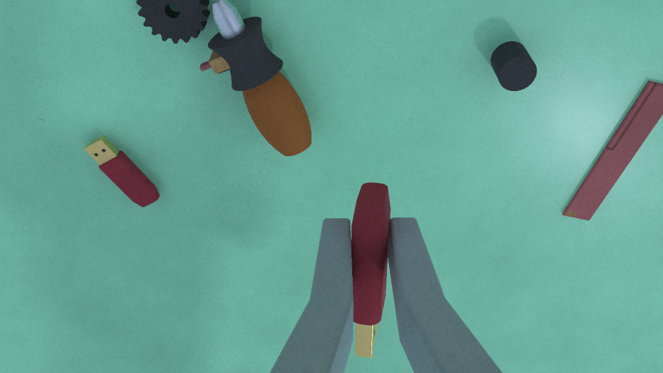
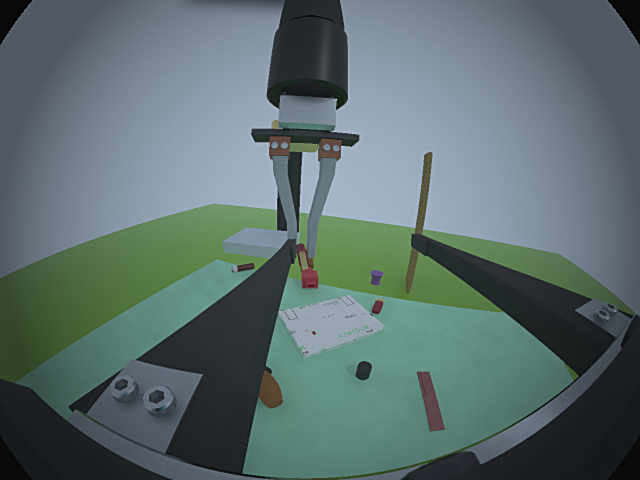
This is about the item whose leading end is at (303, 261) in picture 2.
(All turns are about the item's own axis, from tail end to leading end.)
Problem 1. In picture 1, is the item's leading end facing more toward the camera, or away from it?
Away
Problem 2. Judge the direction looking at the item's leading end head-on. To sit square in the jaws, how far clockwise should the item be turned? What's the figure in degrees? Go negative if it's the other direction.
11
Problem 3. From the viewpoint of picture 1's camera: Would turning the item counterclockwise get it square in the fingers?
Yes
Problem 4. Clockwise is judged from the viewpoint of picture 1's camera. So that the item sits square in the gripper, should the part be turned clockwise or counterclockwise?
Counterclockwise
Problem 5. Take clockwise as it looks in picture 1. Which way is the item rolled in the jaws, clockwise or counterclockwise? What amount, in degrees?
Clockwise, 11°
